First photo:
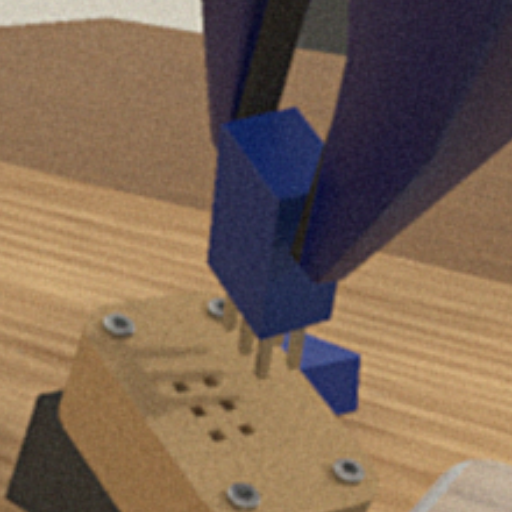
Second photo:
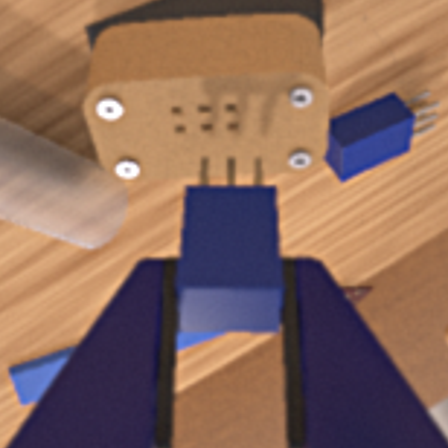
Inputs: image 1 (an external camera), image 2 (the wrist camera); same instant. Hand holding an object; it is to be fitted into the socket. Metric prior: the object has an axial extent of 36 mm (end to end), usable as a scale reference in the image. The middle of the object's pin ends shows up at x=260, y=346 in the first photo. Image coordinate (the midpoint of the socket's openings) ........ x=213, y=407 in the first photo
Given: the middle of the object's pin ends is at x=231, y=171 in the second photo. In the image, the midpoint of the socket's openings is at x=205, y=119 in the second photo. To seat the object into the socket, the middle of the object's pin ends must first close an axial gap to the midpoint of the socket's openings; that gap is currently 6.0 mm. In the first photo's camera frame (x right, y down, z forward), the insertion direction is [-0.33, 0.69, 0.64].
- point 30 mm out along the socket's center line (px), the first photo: x=277, y=240
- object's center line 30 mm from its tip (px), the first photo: x=282, y=187
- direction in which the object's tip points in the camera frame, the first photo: [-0.14, 0.63, 0.77]
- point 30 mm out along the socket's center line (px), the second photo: x=202, y=253
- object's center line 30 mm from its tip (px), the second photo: x=229, y=284
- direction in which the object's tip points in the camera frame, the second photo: [0.02, -0.70, 0.71]
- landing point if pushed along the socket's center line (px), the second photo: x=231, y=148
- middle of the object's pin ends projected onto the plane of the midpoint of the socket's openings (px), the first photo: x=248, y=377
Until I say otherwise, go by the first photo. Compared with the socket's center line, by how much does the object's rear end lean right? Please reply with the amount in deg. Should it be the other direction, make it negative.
-9
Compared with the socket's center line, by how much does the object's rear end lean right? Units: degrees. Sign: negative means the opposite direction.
-9
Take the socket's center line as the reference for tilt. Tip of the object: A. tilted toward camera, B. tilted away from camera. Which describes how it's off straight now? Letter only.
B
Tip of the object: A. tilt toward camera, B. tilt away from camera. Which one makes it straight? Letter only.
A
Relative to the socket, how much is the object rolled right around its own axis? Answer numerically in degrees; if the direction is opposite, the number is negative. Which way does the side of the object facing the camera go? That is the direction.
-4
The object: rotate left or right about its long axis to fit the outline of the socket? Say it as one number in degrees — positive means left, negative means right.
-4
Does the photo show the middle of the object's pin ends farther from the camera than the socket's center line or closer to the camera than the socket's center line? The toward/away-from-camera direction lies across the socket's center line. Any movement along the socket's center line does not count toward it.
farther
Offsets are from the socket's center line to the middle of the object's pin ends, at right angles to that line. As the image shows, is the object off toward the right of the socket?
Yes
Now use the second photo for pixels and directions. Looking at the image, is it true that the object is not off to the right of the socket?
No
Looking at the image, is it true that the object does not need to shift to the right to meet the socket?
Yes
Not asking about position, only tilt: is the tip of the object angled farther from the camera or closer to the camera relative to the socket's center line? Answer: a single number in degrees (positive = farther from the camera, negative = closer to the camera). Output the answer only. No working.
13
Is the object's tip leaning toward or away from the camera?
It's leaning away from the camera.
